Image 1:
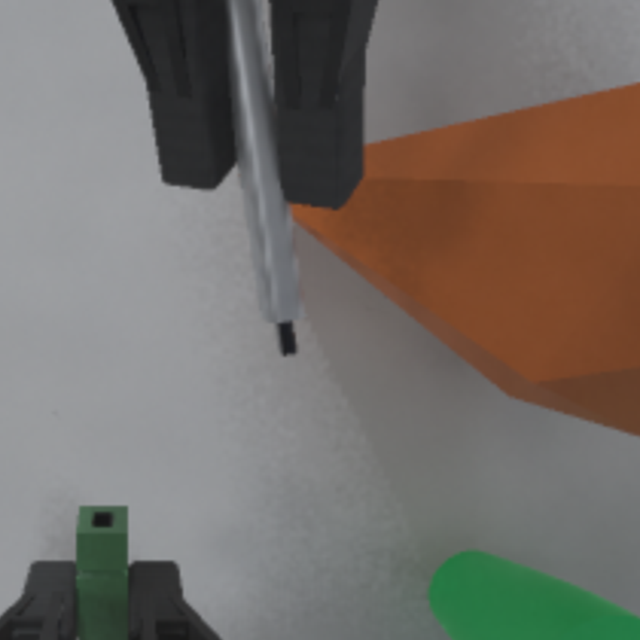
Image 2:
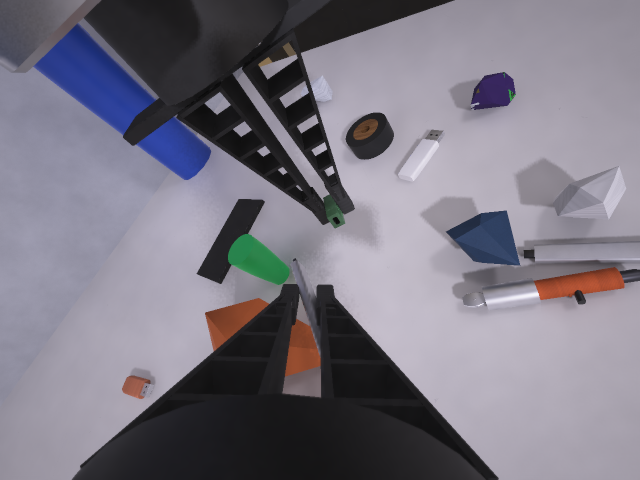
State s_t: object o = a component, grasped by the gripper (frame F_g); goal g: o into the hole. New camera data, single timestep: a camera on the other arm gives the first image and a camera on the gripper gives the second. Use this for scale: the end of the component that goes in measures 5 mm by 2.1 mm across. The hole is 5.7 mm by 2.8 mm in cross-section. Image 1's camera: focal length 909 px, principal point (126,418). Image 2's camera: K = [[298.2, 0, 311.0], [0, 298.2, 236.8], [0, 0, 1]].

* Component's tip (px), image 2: (296,261)

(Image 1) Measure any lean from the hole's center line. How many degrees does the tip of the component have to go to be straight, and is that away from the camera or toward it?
3°, away from the camera

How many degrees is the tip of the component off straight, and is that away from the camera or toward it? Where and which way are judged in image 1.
3°, toward the camera
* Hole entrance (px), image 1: (102,519)

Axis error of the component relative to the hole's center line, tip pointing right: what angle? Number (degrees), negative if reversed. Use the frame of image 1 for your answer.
11
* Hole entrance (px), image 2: (336,220)

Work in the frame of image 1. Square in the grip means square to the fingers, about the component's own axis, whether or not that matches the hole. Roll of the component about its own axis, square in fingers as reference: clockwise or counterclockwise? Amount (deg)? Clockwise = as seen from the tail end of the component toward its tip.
Unclear from this view: probably between 6° counterclockwise and 45° counterclockwise. I'd look again from closer, or from another side.
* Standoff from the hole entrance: 29.0 mm

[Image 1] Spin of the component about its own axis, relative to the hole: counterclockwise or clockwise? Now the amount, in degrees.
Unclear from this view: somewhere between 21° clockwise and 18° counterclockwise. A closer look or another angle would help.

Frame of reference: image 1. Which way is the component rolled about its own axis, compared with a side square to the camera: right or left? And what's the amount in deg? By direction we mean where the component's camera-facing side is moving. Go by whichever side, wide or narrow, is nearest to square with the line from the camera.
Can't tell exactly from this view: probably between 22° left and 18° right. I'd look again from closer, or from another side.
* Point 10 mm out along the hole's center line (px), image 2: (338,230)
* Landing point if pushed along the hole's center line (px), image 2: (294,228)
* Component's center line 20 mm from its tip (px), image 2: (305,286)

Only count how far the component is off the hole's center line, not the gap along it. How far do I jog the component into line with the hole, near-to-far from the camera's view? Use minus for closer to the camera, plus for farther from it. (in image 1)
+7.6 mm

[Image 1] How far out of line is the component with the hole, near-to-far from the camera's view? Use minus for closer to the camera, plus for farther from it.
-7.6 mm
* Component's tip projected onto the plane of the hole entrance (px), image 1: (277,545)
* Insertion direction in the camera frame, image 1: [0.00, 0.96, 0.29]
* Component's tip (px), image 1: (287,352)
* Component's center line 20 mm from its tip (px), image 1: (266,205)
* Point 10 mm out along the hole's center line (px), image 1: (102,459)
